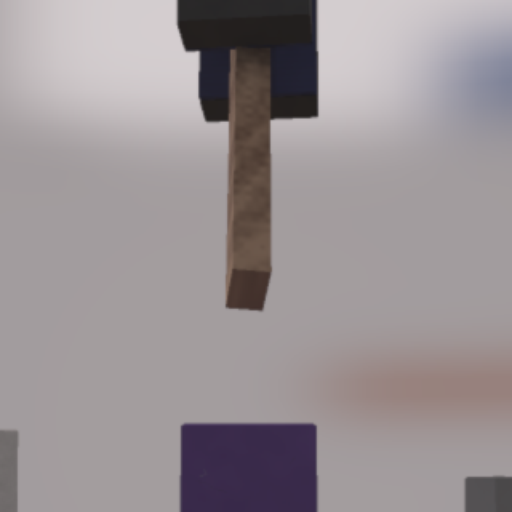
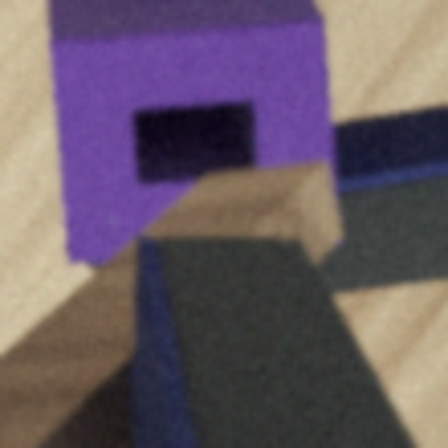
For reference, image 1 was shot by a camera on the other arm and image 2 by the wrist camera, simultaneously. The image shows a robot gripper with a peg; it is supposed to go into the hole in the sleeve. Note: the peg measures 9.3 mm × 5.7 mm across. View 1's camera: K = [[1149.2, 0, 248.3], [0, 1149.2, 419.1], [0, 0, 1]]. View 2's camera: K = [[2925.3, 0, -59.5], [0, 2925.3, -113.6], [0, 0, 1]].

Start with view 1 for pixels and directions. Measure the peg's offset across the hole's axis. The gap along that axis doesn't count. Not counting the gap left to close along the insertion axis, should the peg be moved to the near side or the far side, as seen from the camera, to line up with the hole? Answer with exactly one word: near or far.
far
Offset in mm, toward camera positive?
4.4 mm
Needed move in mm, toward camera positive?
-4.4 mm
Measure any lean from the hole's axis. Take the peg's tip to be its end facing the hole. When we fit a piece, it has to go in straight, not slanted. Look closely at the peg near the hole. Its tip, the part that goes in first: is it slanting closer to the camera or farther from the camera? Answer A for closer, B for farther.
A
